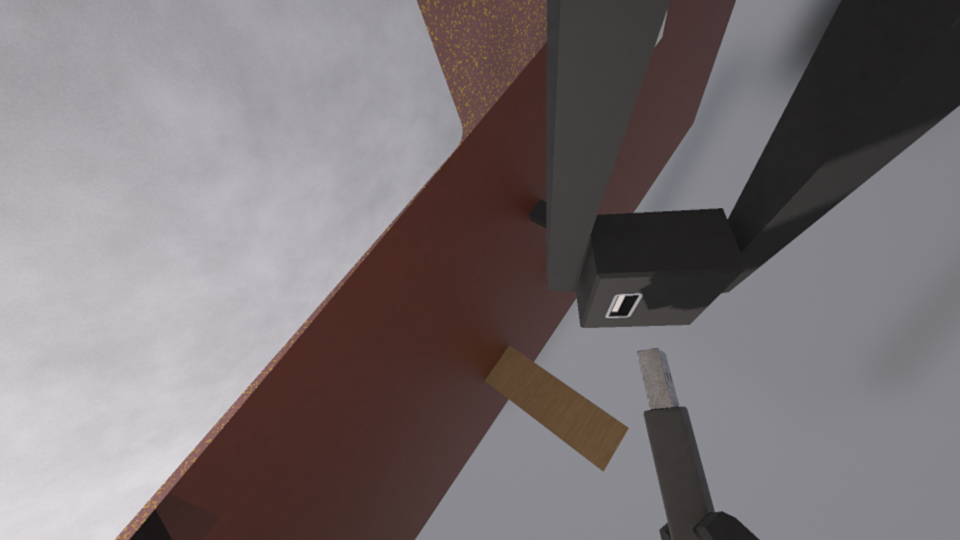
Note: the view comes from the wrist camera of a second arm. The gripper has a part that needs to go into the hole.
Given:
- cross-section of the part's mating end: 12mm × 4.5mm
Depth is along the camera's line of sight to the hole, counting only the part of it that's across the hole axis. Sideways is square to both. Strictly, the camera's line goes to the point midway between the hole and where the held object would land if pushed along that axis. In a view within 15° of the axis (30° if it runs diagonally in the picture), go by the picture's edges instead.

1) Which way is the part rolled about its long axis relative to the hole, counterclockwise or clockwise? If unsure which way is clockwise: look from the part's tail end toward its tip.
Counterclockwise

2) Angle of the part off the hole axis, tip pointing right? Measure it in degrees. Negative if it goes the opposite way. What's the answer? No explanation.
-2

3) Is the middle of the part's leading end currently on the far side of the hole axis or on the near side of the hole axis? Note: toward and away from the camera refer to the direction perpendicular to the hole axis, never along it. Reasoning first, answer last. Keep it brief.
Tip at x=651, y=351, hole at x=622, y=306
Gap along the axis ≈ 10.9 mm
Pushed straight in, it lands at x=641, y=307
Its miss has a component of 3.9 px to the far side
Scale that way ≈ 1.63 px/mm
Offset = 3.9 / 1.63 = 2.4 mm
Final answer: Far side

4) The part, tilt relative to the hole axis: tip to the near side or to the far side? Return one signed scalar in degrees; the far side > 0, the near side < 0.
-10
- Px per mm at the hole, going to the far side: 1.7
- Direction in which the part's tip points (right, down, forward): [-0.09, -0.93, 0.37]
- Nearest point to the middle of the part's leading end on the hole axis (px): x=631, y=351
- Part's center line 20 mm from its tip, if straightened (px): x=673, y=450
